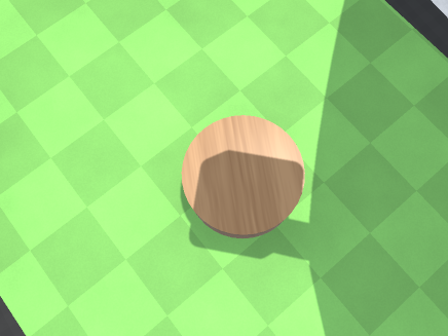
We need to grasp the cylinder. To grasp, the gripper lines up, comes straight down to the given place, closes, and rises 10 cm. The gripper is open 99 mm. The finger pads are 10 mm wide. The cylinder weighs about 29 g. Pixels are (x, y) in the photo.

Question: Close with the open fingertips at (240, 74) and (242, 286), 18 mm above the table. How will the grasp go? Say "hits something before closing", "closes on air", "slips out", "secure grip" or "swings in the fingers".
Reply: secure grip
